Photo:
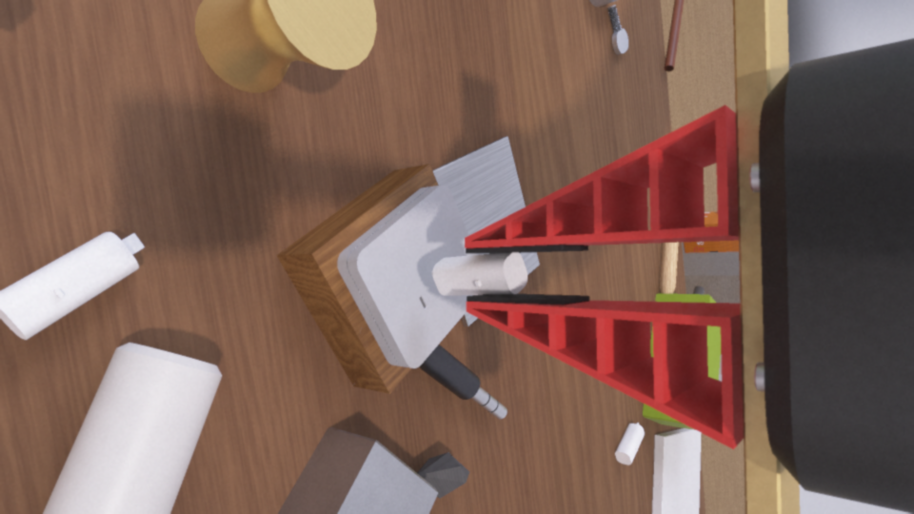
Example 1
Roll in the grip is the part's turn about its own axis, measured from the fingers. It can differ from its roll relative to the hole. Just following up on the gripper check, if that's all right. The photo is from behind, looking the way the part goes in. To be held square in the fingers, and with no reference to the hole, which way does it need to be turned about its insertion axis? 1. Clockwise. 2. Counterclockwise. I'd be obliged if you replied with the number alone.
1

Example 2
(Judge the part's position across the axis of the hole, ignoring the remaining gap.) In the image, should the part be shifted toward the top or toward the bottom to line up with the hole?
Toward the bottom

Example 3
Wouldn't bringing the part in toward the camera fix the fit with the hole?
No

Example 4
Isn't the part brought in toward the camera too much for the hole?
Yes

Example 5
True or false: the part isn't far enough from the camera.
True

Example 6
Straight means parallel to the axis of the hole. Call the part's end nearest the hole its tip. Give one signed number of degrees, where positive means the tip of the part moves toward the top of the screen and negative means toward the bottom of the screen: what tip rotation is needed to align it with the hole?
2

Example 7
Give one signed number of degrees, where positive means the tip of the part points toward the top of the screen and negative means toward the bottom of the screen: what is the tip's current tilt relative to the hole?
-2

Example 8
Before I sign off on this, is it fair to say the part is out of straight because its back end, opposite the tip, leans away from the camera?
No

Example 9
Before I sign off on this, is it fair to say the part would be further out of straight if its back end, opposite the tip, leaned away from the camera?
No
